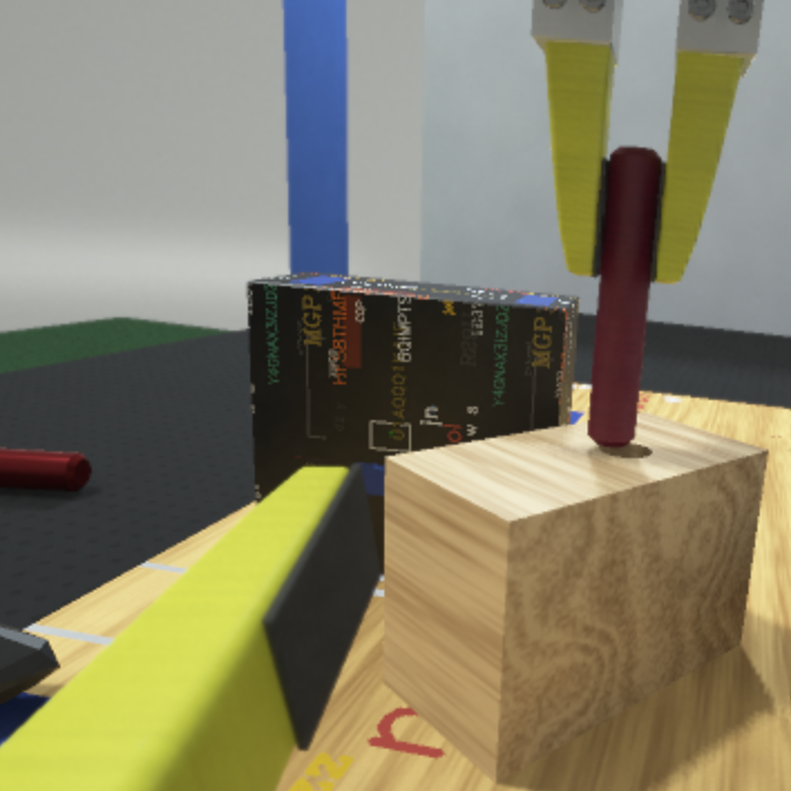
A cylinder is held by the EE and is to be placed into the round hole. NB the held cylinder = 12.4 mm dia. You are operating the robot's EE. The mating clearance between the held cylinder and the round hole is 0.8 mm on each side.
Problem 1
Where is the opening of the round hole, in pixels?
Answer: x=625, y=449
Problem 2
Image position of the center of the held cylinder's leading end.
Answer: x=610, y=442
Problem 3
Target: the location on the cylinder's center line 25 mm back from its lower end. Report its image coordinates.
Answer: x=618, y=347
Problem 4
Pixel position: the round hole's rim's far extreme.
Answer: x=626, y=442
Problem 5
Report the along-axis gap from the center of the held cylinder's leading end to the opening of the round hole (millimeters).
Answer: 1.5
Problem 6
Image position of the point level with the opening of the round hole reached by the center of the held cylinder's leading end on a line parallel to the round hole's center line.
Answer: x=609, y=448
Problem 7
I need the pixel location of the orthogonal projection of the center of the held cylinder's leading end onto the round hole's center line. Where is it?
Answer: x=626, y=444
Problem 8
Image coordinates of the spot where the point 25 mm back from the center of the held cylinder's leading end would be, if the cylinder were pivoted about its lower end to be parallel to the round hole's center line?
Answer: x=618, y=346
